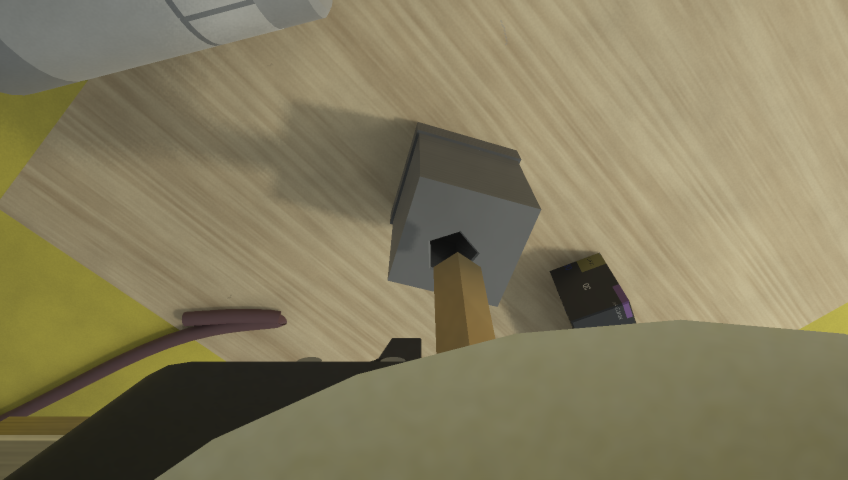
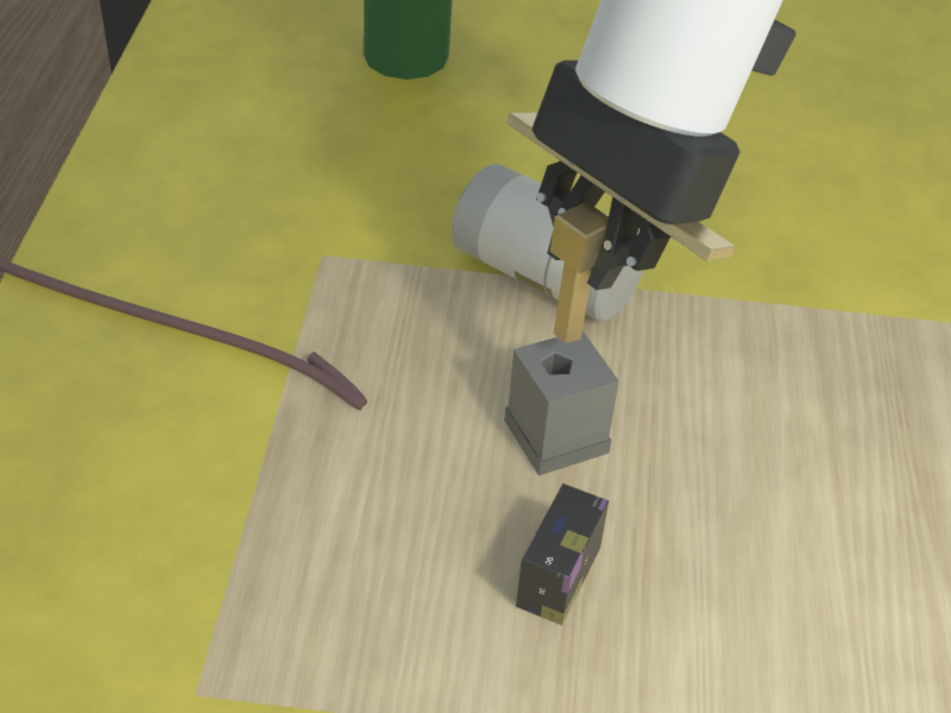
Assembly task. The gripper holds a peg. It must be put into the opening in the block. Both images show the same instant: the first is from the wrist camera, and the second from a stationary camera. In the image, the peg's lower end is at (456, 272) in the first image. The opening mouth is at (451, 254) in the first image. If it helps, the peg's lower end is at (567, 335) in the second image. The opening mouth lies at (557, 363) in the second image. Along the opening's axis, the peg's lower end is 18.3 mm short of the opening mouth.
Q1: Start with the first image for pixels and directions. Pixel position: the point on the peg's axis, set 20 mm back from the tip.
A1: (461, 310)
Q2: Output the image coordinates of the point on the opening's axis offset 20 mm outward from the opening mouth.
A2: (455, 287)
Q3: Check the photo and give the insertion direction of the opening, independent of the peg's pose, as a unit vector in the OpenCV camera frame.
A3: [-0.01, -0.49, 0.87]
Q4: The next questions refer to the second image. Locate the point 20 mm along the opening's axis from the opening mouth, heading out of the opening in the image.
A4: (560, 336)
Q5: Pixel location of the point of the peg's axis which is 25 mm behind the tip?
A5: (573, 297)
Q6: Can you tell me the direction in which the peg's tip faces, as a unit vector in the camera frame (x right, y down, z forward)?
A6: [-0.08, 0.73, 0.68]
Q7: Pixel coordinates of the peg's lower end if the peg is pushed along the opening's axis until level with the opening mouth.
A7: (564, 360)
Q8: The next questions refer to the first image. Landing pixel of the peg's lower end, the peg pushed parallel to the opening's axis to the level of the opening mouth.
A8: (453, 242)
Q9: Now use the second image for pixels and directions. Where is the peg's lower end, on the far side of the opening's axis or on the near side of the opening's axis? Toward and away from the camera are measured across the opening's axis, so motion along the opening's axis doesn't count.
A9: Far side
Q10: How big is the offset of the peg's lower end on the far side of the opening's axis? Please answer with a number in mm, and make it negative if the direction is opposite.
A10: +3.1
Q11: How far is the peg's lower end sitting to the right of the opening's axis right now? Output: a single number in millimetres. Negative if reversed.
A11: +3.3
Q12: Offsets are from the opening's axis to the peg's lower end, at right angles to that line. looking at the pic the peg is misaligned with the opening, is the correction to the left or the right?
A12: to the left
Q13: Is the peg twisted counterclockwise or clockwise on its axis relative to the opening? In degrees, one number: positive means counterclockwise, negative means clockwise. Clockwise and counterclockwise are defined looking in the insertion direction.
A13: +17
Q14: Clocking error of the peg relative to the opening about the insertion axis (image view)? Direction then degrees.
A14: CCW 17 deg
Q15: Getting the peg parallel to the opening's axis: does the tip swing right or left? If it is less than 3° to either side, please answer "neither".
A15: neither
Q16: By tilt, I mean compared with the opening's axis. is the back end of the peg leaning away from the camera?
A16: yes
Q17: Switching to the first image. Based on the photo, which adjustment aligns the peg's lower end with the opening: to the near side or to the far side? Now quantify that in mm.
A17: 4.5 mm to the far side
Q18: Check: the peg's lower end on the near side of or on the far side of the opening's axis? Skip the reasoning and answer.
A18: Near side
